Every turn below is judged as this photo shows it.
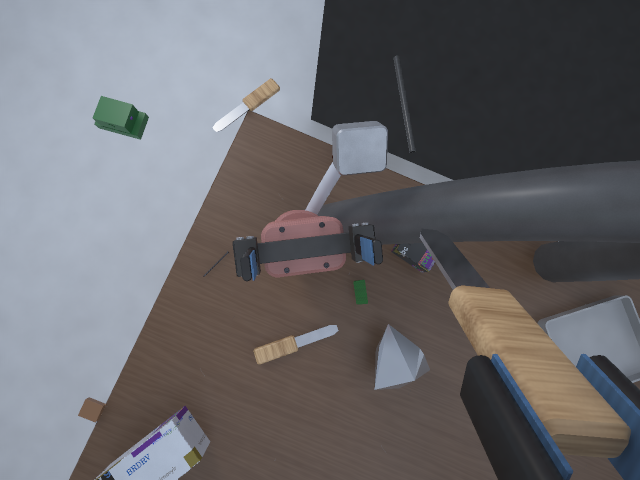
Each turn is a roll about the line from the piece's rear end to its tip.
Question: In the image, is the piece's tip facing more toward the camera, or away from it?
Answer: away

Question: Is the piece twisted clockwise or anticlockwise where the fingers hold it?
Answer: clockwise

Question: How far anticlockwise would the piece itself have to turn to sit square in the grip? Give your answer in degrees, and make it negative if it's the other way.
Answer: 7
